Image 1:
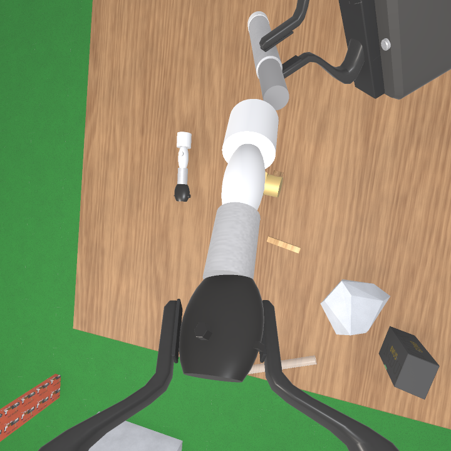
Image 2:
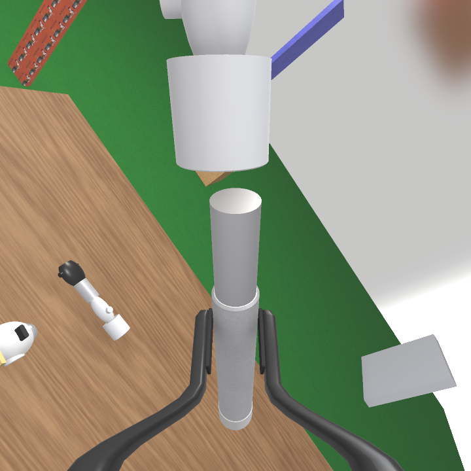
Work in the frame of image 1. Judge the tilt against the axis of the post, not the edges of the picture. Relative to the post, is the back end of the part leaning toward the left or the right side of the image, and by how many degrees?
Toward the left side, 11 degrees

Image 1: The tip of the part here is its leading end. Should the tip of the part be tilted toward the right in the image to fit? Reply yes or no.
no

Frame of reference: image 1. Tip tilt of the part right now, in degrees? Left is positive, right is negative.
-11°

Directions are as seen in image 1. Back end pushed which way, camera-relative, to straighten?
Toward the camera.

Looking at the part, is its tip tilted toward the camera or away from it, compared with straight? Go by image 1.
toward

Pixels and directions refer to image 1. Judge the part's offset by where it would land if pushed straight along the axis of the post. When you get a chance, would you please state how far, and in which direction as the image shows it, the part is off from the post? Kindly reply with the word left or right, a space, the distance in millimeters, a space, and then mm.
left 10.5 mm

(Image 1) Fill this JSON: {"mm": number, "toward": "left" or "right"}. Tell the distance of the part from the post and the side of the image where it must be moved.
{"mm": 10.5, "toward": "right"}

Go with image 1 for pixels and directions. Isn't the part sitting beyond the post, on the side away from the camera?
Yes
